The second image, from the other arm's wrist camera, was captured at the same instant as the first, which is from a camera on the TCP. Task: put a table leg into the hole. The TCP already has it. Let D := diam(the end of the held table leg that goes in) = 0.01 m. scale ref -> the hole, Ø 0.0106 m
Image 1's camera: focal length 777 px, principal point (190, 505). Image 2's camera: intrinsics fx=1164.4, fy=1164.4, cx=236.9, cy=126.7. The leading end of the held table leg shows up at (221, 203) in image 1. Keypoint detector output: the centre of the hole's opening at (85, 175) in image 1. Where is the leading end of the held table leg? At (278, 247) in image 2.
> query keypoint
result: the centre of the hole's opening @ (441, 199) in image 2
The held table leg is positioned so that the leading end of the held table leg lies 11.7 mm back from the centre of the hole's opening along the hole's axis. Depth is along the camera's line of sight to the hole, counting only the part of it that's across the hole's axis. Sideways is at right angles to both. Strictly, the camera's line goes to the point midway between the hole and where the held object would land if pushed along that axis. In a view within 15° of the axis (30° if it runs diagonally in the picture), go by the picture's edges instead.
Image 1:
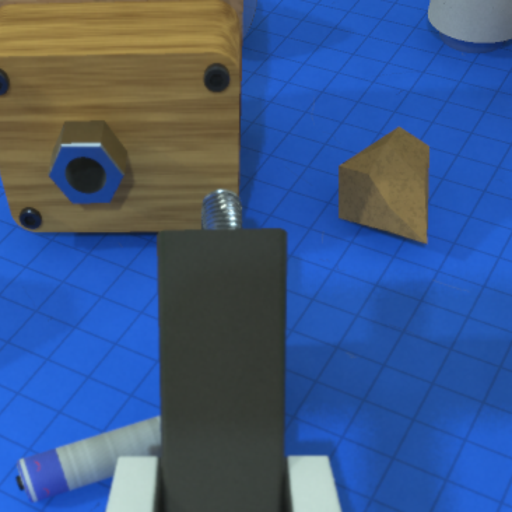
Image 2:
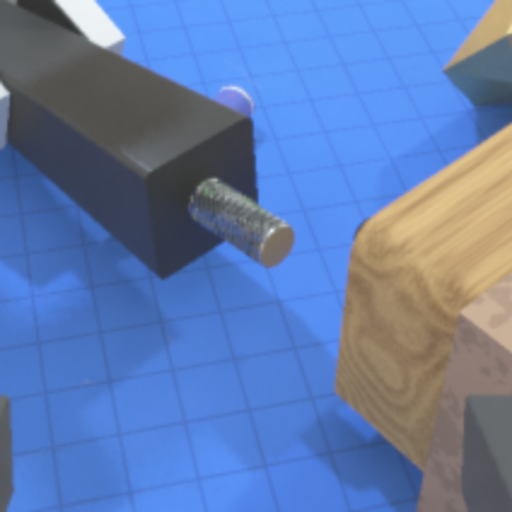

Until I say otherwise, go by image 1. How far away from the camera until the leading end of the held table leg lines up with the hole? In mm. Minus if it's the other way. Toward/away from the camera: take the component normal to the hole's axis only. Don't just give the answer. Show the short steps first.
Image 1: tip at (221, 203), hole at (85, 175)
Image 2: tip at (278, 247), hole at (441, 199)
Let g be the gap along the axis, d the offset away from image 1's camera, and s the offset to the right in image 1
s ≈ 34.3 mm
In image 1 it looks -1.2 mm out along the axis: 0.59 g + 0.8 d - 0.11 s = -1.2
In image 2 it looks 20.1 mm out along the axis: 0.91 g - 0.35 d + 0.22 s = 20.1
Solving: g = 11.7 mm, d = -5.4 mm
So: 5.4
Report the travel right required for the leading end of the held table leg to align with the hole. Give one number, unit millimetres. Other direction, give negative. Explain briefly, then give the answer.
Tip at (221, 203), hole at (85, 175)
Gap along the axis ≈ 11.7 mm
Pushed straight in, it lands at (222, 173)
Its miss has a component of 136.0 px right
Scale that way ≈ 3.96 px/mm
Offset = 136.0 / 3.96 = 34.3 mm
So: -34.3
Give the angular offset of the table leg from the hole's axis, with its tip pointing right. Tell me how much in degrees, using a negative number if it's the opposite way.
-2
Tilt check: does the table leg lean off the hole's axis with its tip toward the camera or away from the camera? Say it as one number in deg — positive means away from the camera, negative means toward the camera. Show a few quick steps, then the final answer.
If it were straight, the table leg would be seen about 37° from end-on
It's seen about 44° from end-on
Its rear end leans 44 - 37 = 7° away from the camera, so its tip points toward the camera
So: -7
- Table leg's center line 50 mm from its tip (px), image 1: (222, 376)
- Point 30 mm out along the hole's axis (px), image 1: (72, 256)
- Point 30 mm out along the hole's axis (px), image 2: (338, 126)
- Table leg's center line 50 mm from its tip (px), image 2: (124, 143)
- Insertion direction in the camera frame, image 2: [0.66, 0.50, -0.56]
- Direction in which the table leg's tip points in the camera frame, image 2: [0.67, 0.40, -0.63]
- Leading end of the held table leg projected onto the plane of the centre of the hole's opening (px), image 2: (320, 281)
